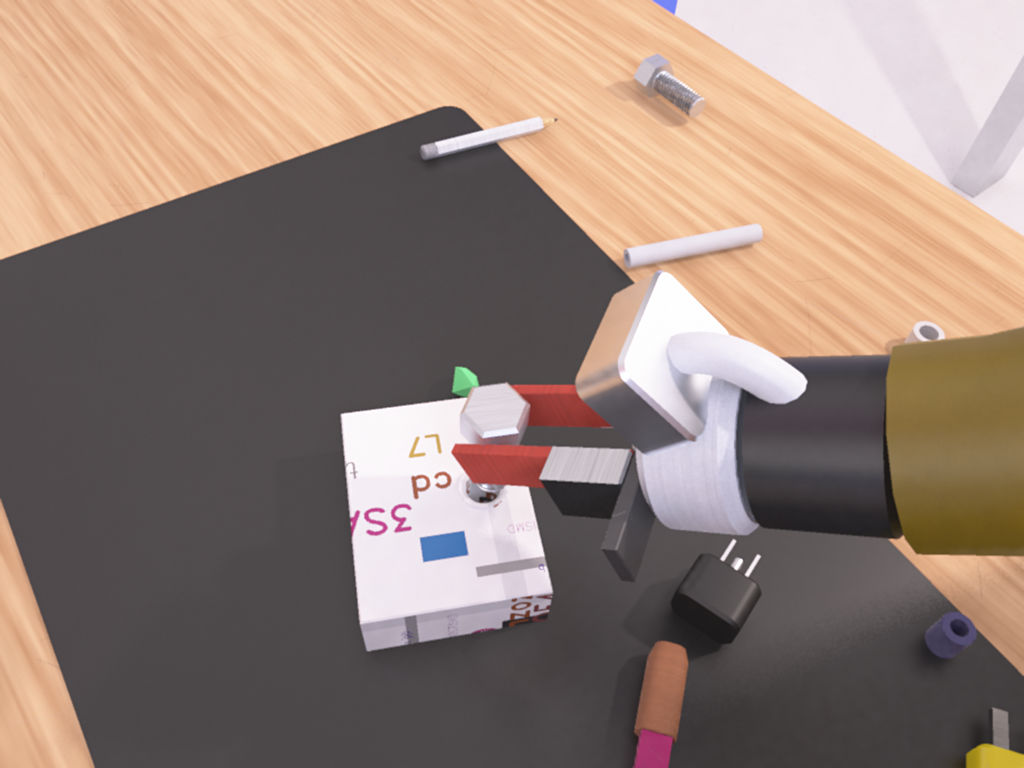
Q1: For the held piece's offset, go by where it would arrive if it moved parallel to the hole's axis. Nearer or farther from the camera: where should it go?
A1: farther
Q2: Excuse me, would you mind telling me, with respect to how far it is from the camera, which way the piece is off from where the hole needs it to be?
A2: Too near the camera
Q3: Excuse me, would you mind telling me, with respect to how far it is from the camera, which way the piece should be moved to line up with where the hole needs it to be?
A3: Farther from the camera
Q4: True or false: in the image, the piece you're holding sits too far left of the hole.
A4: False
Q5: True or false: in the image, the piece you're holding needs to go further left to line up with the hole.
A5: True
